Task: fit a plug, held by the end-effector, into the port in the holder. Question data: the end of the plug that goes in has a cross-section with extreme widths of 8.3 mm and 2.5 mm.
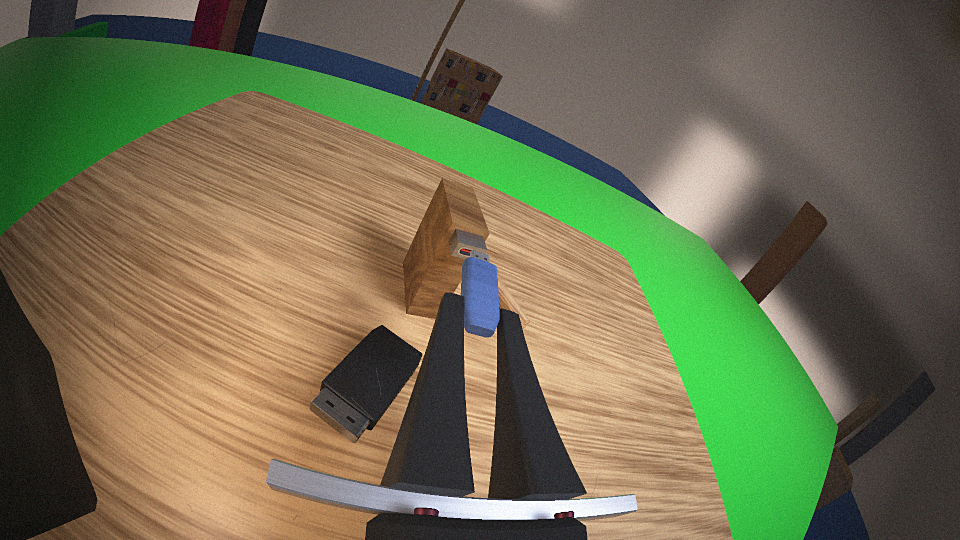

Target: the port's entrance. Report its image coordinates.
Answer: (469, 252)
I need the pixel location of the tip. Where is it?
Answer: (479, 254)
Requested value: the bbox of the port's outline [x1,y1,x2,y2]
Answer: [459, 248, 479, 257]
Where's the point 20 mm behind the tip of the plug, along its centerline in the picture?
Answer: (479, 291)
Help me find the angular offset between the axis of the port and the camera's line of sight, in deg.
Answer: 42
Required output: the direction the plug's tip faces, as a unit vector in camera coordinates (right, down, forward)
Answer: [-0.01, -0.69, 0.73]
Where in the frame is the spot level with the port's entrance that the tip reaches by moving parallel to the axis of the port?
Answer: (478, 248)
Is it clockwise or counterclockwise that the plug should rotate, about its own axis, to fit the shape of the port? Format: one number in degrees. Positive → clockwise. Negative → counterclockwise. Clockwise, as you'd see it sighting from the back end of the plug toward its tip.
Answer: 2
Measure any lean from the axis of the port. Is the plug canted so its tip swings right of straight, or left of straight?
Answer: Right
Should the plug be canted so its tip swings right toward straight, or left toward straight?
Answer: Left
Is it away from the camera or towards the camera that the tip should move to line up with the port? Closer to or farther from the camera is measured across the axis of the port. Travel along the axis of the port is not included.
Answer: away
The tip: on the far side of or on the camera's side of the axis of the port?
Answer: camera's side
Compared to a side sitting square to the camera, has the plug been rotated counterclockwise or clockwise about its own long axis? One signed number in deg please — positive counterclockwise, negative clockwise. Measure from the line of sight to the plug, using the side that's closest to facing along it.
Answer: -25
